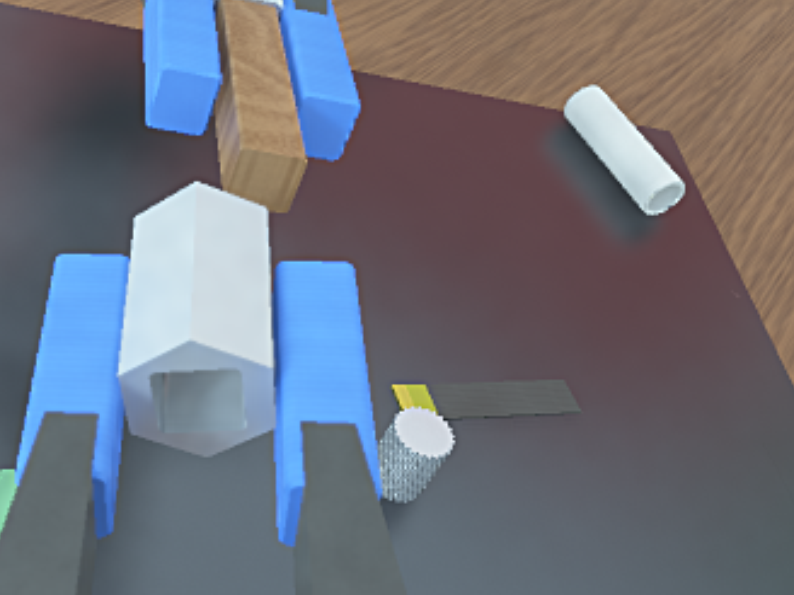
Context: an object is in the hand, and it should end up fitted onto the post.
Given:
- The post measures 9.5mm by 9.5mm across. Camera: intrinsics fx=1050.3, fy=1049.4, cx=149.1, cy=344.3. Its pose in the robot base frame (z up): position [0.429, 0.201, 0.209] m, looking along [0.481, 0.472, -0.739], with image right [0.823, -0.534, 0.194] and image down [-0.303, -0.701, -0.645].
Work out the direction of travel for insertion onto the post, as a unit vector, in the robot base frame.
[0.54, 0.84, -0.06]
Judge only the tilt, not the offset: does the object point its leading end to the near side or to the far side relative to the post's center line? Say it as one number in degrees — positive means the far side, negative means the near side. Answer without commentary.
1.4
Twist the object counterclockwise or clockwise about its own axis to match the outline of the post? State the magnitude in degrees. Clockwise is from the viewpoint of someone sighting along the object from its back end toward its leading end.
Clockwise, 20.2°
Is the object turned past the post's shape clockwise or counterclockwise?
counterclockwise
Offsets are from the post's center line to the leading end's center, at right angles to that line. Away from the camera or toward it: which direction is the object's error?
Toward the camera.
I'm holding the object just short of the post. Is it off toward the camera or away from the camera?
It's off toward the camera.
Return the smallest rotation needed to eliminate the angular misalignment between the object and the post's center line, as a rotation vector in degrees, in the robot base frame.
[0, 0, 4]
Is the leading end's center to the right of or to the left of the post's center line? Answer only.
Left
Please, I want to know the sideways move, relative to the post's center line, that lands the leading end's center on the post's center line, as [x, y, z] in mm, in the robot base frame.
[7.7, -4.9, 0.9]
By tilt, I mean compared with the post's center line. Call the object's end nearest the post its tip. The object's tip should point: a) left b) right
a
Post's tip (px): (264, 181)
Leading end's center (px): (203, 240)
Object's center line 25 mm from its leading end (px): (199, 382)
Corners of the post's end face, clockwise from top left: (241, 147), (308, 159), (287, 214), (222, 202)
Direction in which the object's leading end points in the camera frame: [0.06, -0.70, 0.71]
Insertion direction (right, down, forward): [-0.01, -0.71, 0.70]
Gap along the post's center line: 14 mm
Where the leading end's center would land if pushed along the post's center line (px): (198, 177)
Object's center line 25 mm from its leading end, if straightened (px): (215, 384)
